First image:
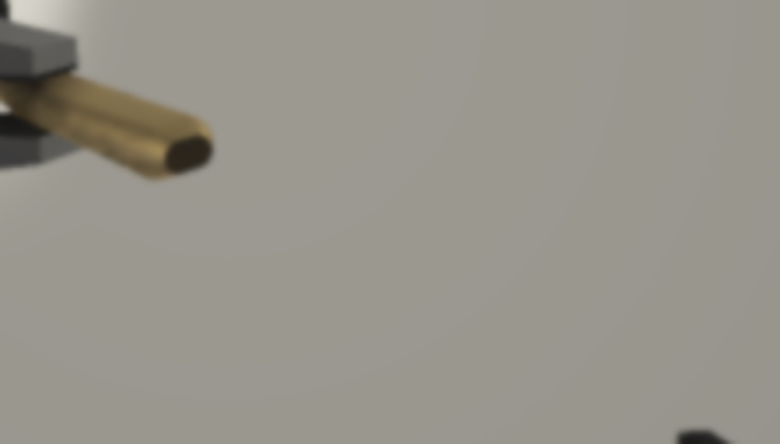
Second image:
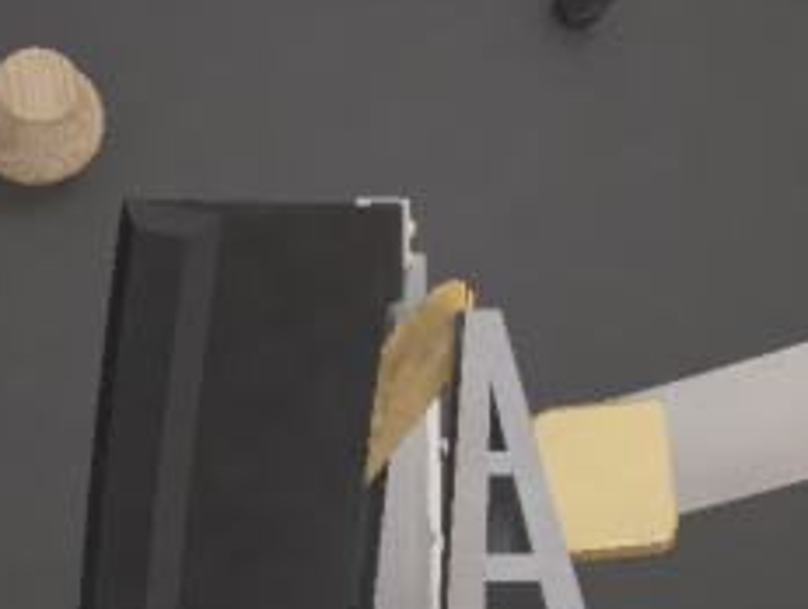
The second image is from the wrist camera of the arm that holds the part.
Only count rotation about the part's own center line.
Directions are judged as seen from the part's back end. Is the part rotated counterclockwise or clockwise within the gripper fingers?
Clockwise
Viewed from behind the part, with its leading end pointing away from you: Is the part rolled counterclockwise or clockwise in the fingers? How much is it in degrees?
8° clockwise
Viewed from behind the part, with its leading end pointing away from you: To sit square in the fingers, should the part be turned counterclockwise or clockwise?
Counterclockwise
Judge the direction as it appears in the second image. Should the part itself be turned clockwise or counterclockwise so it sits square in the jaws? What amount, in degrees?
8° counterclockwise
